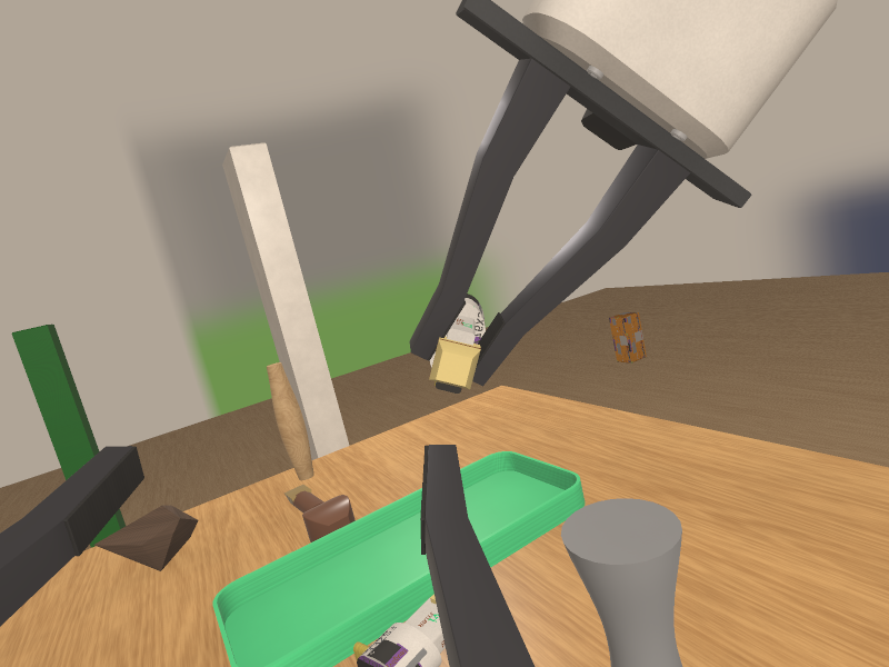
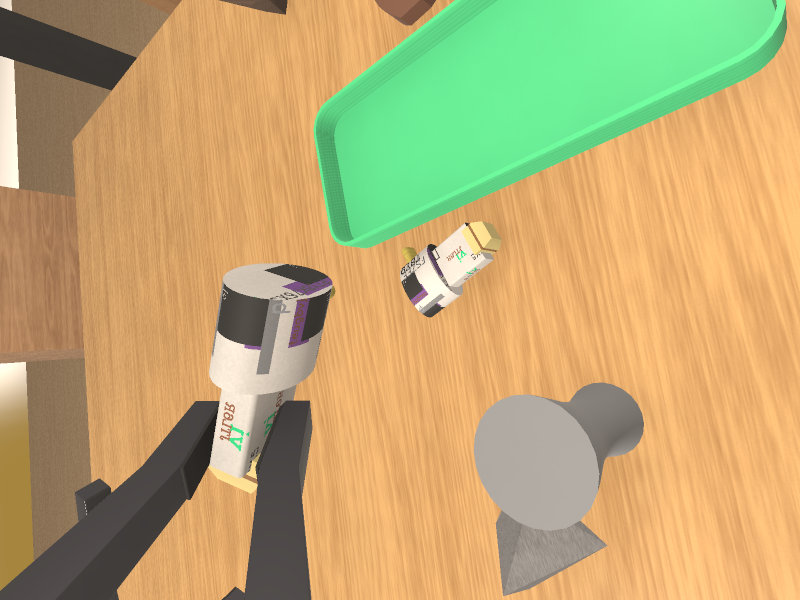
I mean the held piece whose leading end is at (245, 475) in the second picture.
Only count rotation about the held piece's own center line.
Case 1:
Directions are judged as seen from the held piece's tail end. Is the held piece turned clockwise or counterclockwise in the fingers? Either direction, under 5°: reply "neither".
clockwise
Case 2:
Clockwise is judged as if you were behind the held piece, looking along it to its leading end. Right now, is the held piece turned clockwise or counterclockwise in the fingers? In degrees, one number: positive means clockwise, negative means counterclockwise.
16.3
